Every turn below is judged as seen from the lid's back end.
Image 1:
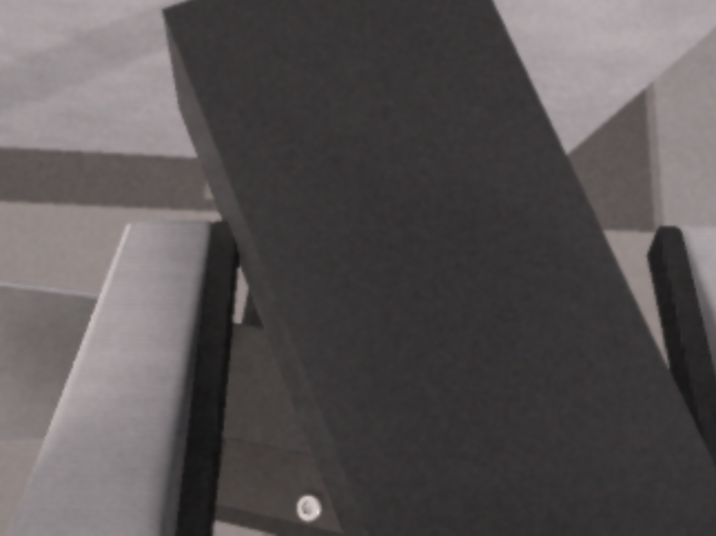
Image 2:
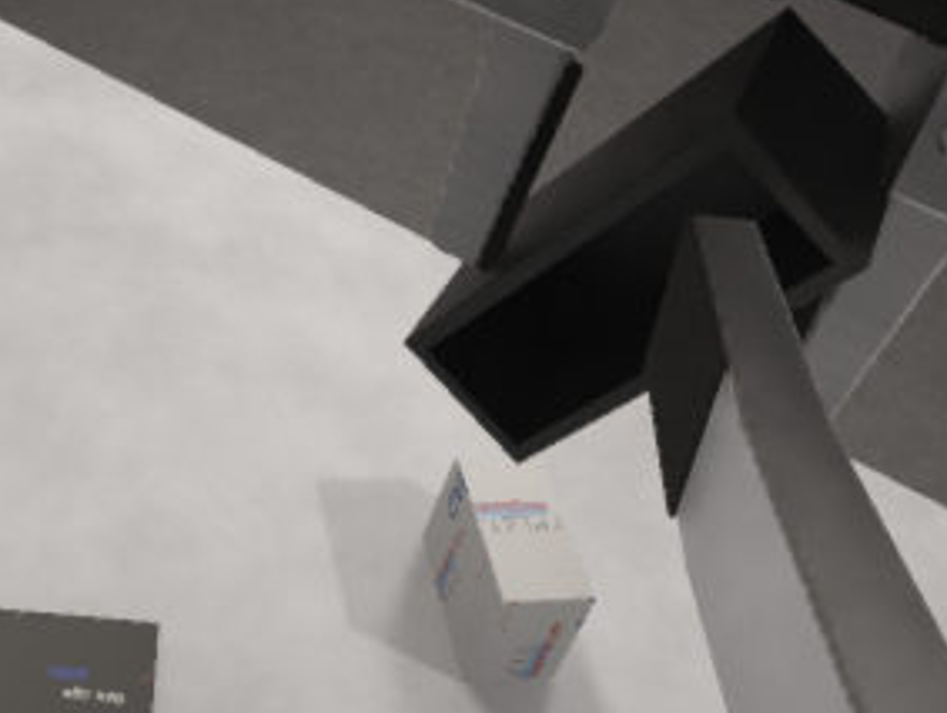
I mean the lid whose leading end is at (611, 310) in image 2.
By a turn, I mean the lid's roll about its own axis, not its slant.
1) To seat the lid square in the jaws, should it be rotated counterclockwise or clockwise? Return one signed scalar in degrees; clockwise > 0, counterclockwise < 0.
24.2
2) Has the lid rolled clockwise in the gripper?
No
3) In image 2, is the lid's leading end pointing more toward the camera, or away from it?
Toward
